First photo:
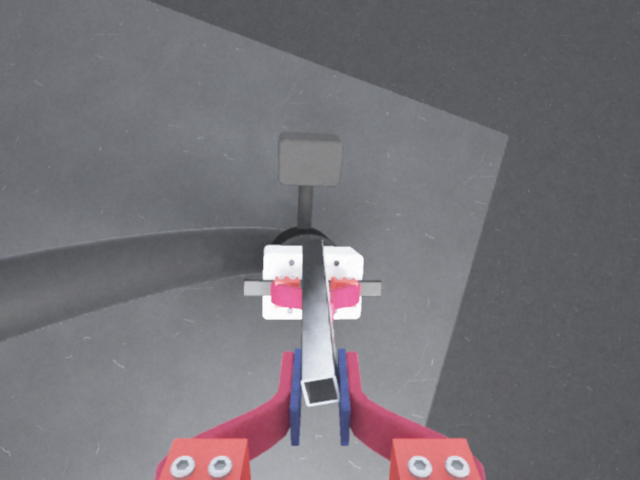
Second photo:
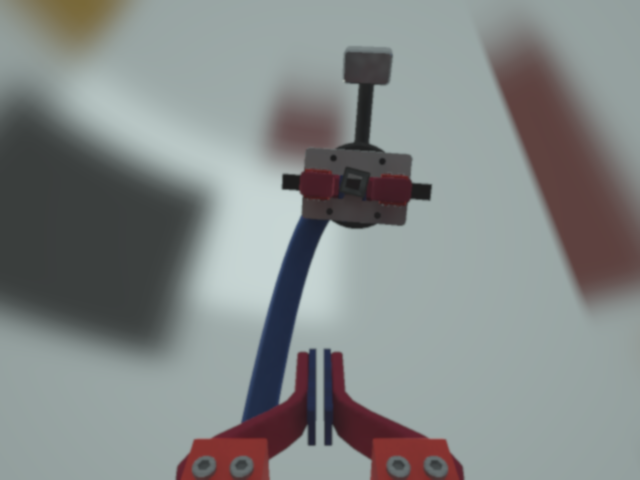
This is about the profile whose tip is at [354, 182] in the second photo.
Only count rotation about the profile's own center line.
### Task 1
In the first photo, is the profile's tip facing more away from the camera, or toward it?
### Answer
Away
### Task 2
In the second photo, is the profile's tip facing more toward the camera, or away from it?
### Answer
Toward
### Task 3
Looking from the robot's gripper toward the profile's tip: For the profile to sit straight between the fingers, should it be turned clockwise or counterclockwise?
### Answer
Clockwise
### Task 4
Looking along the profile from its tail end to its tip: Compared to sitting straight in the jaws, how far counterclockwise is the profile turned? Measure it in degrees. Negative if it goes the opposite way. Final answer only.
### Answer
+11
